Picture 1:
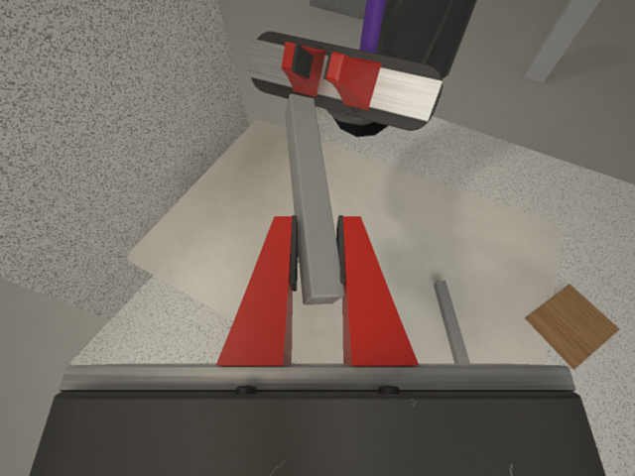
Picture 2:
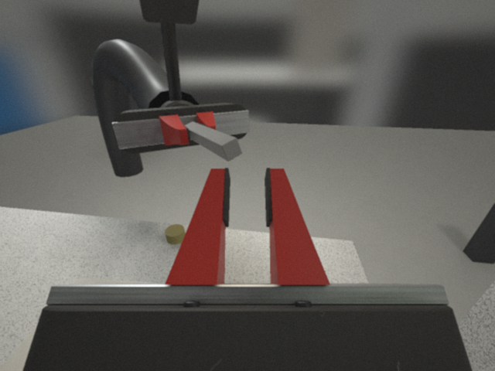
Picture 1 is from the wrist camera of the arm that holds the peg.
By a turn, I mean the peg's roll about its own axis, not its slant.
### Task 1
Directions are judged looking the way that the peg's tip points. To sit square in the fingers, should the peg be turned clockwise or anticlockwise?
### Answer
Anticlockwise

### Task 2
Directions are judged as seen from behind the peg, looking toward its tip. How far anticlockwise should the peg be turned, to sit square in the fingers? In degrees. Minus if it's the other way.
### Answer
18
